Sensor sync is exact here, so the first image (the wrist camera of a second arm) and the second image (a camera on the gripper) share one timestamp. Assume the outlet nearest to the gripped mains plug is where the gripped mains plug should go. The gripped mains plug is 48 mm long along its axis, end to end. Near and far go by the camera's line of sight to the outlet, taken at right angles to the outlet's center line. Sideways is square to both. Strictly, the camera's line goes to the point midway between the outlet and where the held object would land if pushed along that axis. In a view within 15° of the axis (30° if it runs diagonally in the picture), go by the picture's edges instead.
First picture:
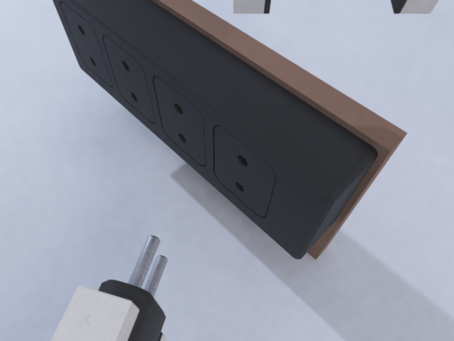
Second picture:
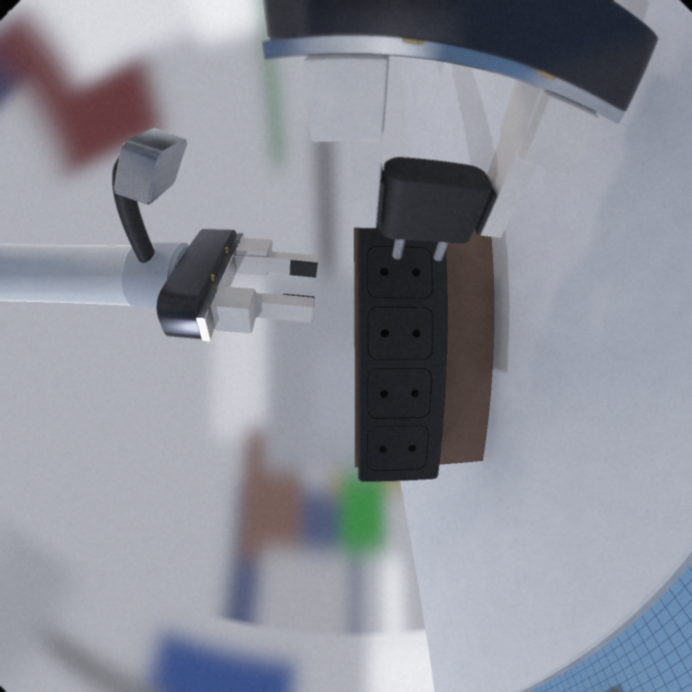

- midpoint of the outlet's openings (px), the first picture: [240, 174]
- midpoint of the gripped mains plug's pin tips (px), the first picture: [158, 247]
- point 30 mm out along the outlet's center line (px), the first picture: [183, 223]
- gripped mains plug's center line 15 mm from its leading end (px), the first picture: [141, 290]
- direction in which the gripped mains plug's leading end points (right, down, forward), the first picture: [0.26, -0.80, 0.53]
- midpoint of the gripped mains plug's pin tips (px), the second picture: [417, 257]
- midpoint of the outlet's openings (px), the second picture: [400, 271]
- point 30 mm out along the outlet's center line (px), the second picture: [409, 262]
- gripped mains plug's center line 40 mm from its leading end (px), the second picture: [436, 186]
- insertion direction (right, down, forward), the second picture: [0.02, -0.11, 0.99]
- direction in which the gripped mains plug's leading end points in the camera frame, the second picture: [0.00, 0.40, 0.92]
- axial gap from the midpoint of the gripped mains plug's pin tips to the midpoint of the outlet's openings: 42 mm
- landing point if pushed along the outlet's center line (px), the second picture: [403, 271]
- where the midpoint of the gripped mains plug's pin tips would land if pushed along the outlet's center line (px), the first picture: [241, 177]

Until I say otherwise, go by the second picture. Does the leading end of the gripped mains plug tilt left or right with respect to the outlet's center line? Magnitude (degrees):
left, 1°

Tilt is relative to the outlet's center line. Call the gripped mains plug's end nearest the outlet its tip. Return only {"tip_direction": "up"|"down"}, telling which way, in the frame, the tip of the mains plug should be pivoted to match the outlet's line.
{"tip_direction": "up"}

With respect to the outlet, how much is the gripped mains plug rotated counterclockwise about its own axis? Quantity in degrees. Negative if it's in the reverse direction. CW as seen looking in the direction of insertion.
0

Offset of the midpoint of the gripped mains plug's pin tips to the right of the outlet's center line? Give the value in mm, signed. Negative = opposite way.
+2

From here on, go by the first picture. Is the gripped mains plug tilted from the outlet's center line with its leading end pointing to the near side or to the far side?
far side

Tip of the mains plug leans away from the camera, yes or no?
Yes

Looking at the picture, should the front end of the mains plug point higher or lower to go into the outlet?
lower

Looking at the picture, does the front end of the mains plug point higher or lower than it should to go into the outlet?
higher
